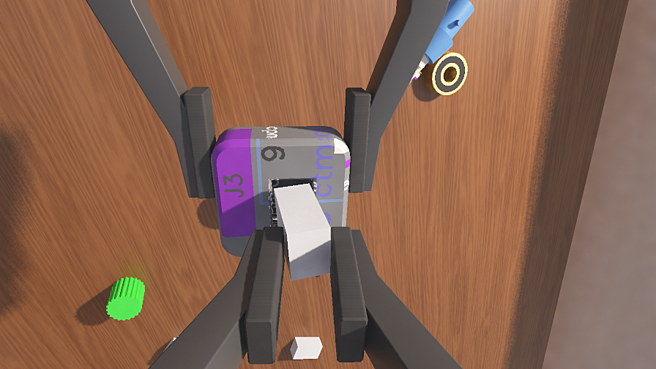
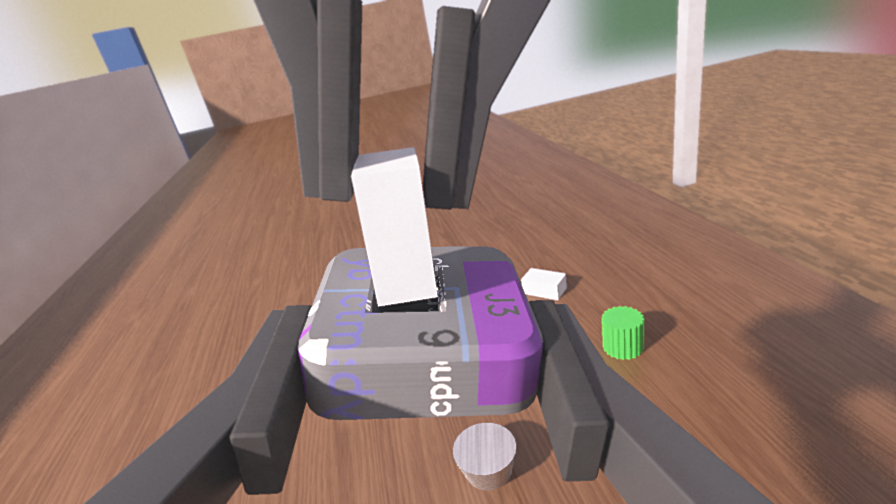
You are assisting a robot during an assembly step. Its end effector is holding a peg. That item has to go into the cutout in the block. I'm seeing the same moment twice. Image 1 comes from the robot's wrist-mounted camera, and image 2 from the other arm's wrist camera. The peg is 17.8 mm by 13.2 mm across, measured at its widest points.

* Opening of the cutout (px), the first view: [293, 204]
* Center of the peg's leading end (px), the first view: [293, 206]
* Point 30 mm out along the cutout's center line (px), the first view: [298, 253]
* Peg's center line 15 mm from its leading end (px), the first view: [301, 228]
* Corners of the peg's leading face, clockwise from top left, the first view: [273, 188], [309, 183], [311, 223], [278, 229]
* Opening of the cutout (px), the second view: [406, 287]
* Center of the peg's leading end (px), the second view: [406, 282]
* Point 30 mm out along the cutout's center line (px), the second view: [402, 163]
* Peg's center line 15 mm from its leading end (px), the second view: [396, 224]
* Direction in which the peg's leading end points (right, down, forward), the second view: [0.11, 0.90, 0.42]
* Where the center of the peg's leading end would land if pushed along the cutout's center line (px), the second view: [406, 286]
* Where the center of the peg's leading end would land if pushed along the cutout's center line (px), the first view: [293, 205]
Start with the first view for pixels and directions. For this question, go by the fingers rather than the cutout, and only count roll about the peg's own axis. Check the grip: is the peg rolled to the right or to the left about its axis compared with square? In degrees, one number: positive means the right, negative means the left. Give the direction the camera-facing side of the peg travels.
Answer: -3
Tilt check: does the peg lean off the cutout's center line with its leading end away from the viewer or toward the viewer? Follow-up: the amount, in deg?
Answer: 1° toward
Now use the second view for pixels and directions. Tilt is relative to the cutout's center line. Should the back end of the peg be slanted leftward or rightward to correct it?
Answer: It should be slanted rightward.
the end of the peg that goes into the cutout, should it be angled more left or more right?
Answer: left
